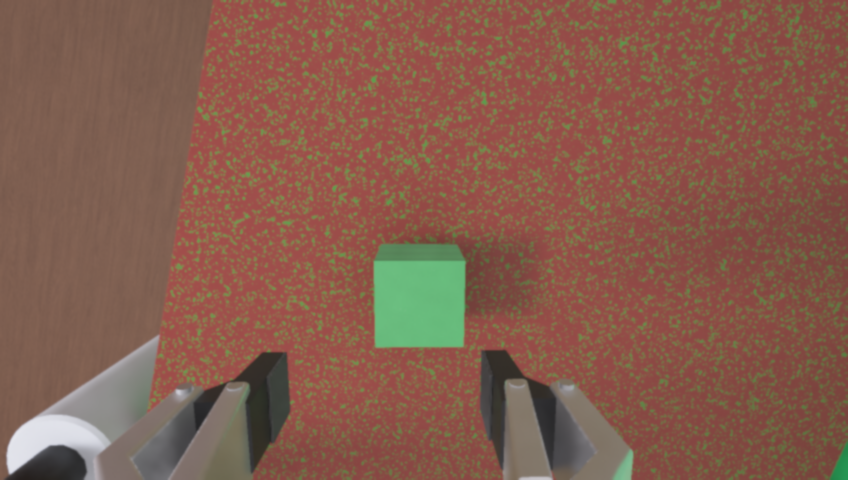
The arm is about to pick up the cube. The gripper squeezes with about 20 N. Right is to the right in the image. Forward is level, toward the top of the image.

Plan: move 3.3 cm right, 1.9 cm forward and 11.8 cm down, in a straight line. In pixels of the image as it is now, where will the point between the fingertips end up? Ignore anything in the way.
(450, 261)

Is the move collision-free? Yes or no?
Yes

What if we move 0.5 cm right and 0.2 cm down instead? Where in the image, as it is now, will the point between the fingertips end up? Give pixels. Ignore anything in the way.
(397, 378)

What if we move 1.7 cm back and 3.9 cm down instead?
(391, 374)

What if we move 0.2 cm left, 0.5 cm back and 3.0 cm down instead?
(386, 358)

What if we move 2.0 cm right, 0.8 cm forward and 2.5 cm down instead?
(434, 334)
